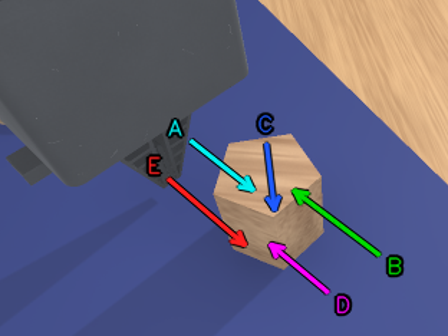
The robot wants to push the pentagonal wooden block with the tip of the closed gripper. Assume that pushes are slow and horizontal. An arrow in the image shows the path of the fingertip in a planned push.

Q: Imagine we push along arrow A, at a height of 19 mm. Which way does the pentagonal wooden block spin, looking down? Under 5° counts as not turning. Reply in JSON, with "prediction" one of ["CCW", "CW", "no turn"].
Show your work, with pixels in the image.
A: The push goes from (191, 141) to (252, 189).
In the image, it goes mostly right.
The center of mass is at (271, 202).
The push's line passes through the center of mass.
Pushing right, through the center of mass, slides it with almost no turn.
Answer: {"prediction": "no turn"}
